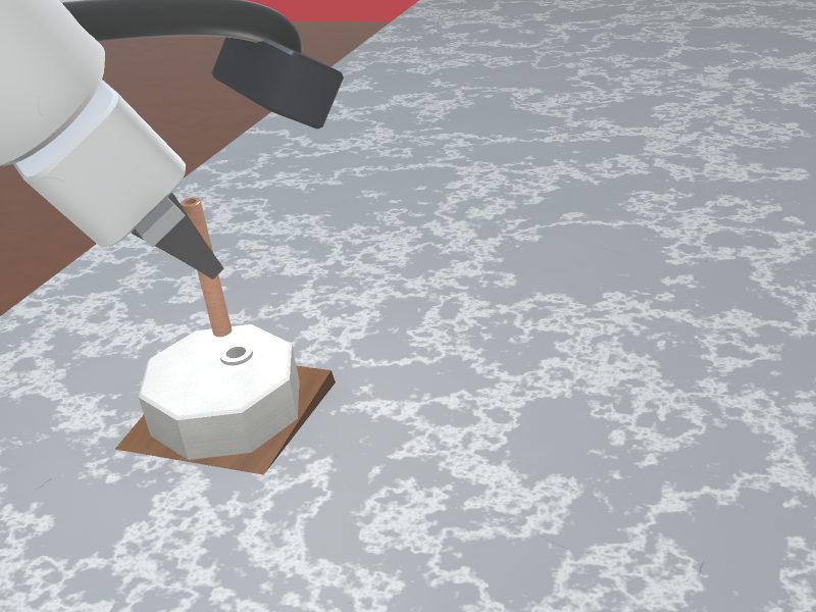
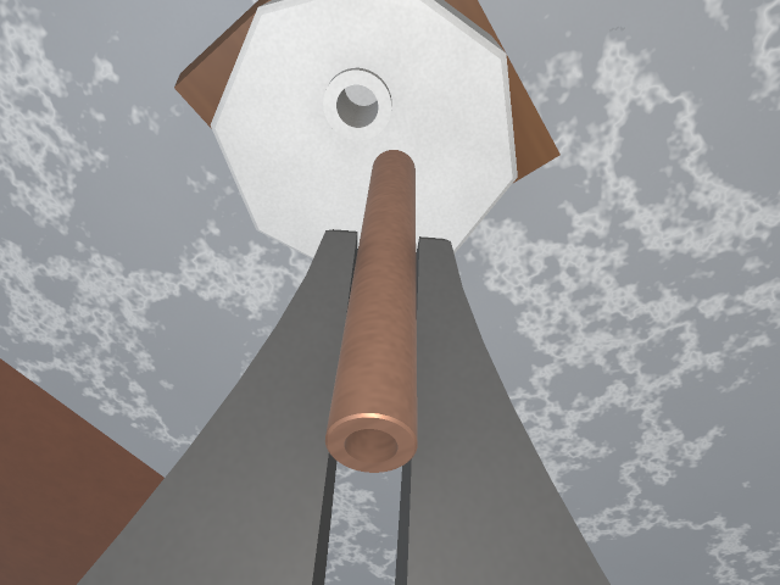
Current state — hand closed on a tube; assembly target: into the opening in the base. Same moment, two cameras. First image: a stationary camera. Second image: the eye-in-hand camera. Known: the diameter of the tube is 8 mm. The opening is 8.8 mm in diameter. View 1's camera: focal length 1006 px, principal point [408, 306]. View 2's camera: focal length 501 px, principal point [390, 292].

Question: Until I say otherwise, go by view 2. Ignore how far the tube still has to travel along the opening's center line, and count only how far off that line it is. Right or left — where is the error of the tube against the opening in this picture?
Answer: Right
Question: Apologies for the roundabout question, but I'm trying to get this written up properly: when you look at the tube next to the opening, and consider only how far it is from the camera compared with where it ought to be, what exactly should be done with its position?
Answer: Move it closer to the camera
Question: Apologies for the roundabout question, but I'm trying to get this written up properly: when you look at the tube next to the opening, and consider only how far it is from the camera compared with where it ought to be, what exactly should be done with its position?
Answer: Move it closer to the camera
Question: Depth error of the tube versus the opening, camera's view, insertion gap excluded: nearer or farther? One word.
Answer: farther
